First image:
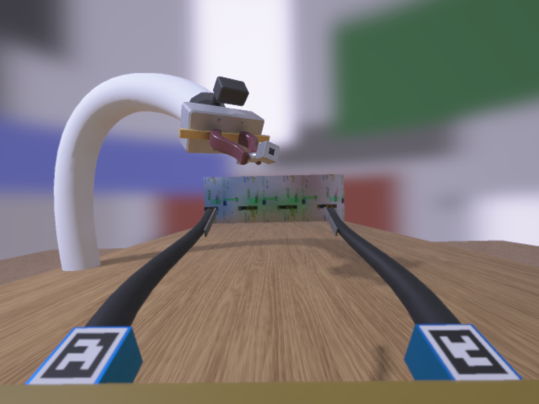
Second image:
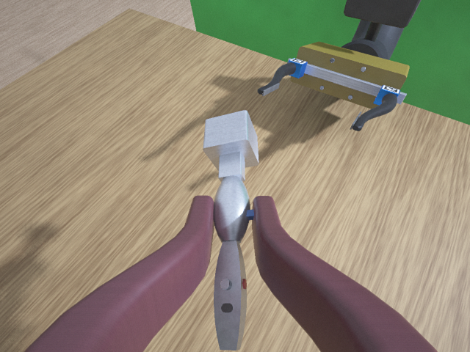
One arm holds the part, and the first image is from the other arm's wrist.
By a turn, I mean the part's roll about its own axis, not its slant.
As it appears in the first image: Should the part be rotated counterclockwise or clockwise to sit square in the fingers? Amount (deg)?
Counterclockwise, 18.8°
